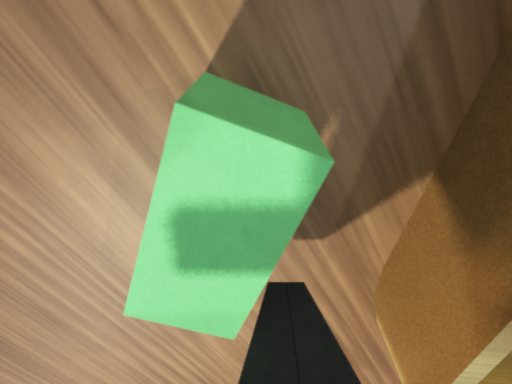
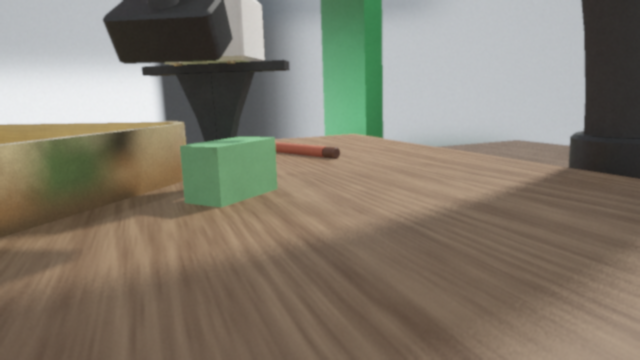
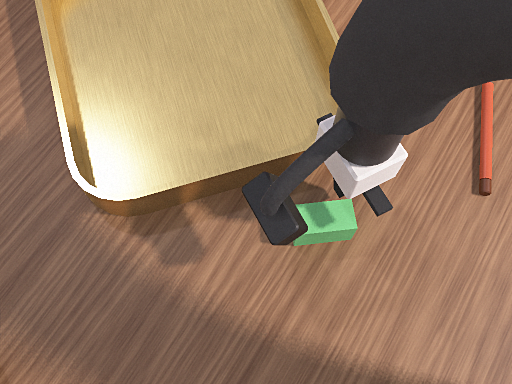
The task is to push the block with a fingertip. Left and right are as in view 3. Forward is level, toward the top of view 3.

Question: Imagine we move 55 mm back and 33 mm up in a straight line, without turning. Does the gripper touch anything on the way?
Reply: Yes
